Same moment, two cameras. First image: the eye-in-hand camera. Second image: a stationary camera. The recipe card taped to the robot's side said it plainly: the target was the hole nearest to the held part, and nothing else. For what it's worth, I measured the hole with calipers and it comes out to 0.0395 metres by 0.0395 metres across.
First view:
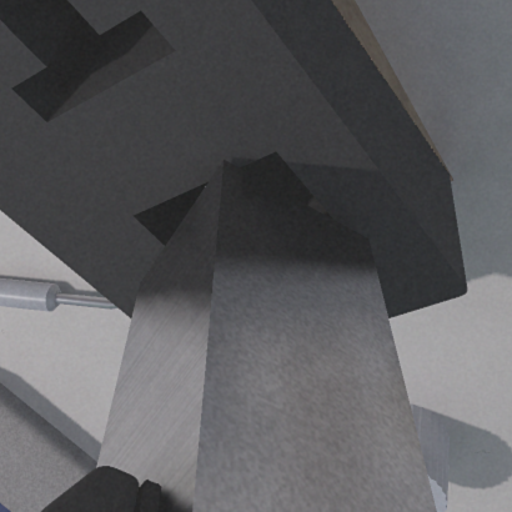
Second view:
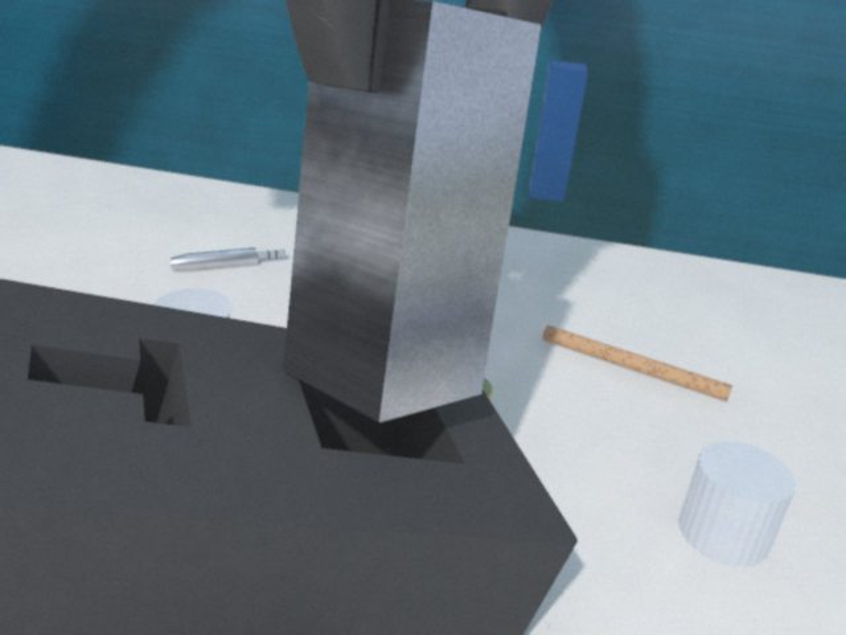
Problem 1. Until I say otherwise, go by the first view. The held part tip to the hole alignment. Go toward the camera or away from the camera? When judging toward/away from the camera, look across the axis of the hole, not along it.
Away

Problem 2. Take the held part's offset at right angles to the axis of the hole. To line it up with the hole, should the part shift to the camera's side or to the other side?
the other side

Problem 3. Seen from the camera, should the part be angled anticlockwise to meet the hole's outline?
No

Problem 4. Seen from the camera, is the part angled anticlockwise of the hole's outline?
Yes

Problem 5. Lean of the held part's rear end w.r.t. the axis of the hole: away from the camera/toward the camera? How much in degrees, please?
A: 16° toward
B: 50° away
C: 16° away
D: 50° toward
A

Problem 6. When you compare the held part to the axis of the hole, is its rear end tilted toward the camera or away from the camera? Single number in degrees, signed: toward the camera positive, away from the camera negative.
16

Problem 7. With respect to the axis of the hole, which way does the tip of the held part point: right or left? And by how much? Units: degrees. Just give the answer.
Left, 4°
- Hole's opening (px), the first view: (251, 238)
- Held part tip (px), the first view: (252, 261)
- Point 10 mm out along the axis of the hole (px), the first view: (247, 272)
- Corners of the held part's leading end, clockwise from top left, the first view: (223, 159), (368, 238), (277, 350), (140, 283)
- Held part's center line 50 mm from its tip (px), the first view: (251, 440)
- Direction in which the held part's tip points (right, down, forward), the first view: [0.00, -0.43, 0.90]
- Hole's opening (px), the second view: (375, 408)
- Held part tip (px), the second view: (382, 382)
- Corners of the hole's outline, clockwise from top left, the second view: (290, 356), (418, 376), (465, 464), (321, 448)
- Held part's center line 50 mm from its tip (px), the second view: (406, 192)
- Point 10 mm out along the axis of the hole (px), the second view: (388, 377)
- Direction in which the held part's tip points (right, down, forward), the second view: [-0.13, 0.95, 0.27]
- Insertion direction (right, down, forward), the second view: [-0.36, 0.85, 0.39]
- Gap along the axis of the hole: 7.5 mm
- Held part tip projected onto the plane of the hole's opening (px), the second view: (372, 405)
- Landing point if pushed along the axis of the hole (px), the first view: (255, 236)

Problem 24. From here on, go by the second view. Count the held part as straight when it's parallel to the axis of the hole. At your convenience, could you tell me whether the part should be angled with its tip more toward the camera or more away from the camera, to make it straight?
Away

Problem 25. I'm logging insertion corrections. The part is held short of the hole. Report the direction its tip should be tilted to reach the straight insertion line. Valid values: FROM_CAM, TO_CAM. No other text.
FROM_CAM
